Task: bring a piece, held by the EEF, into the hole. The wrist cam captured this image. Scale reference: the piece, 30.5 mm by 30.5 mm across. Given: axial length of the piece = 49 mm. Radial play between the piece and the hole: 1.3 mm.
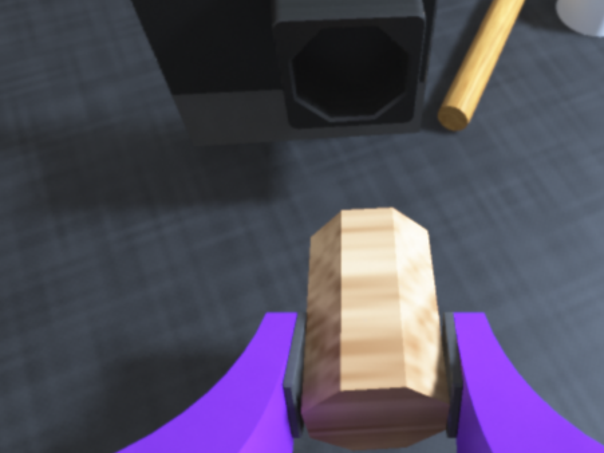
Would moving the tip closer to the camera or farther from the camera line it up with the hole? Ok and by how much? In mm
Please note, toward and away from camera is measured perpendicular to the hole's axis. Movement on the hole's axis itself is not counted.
11.5 mm closer
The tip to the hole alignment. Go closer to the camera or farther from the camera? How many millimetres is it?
11.5 mm closer
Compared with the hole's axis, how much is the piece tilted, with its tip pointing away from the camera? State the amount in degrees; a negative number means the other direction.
14
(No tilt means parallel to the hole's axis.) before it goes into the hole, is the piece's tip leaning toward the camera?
no
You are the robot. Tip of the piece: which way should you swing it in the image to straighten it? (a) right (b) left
b
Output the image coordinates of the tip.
(370, 250)
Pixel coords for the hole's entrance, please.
(351, 78)
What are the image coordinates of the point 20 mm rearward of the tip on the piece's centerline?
(372, 310)
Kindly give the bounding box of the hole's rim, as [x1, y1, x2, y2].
[292, 29, 408, 119]
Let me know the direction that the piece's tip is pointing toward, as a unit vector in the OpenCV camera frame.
[-0.05, -0.78, 0.62]
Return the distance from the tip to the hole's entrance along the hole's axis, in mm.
51.0
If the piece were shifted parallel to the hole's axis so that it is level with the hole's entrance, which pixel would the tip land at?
(353, 107)
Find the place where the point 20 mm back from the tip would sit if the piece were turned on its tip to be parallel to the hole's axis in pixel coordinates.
(378, 318)
